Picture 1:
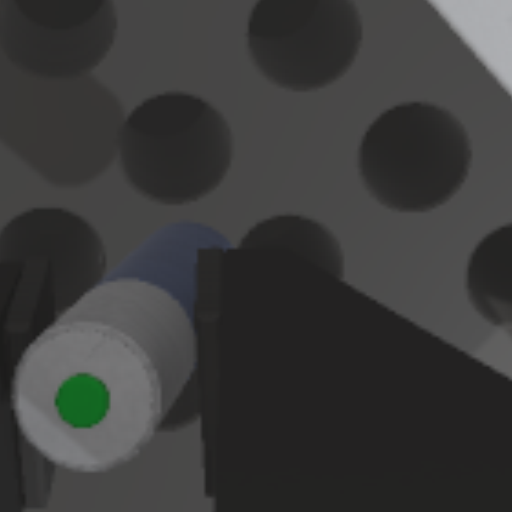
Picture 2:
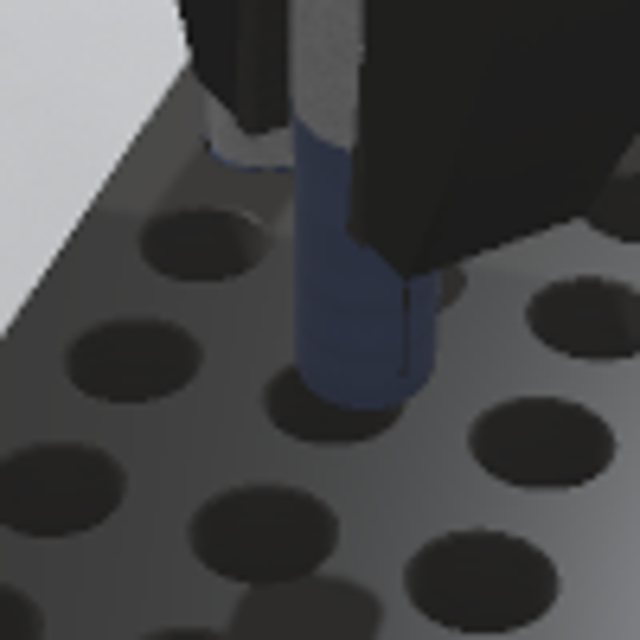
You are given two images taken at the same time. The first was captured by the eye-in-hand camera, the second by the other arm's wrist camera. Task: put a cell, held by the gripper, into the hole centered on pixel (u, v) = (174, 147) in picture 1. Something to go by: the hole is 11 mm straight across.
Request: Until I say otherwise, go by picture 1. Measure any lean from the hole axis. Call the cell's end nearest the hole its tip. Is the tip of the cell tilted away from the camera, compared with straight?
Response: Yes
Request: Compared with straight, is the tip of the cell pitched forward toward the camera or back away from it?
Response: The tip is pitched back away from the camera.
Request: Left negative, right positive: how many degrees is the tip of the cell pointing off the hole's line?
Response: 11°
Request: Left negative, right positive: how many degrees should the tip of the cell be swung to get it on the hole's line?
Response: -11°
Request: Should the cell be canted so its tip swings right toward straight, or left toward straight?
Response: Left
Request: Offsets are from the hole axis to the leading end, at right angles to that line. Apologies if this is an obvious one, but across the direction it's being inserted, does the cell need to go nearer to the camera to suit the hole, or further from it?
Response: nearer
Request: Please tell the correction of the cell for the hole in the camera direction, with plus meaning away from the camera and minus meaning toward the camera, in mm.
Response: -9.2 mm
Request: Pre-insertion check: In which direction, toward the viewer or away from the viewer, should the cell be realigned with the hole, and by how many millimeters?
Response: Toward the viewer, 9.2 mm
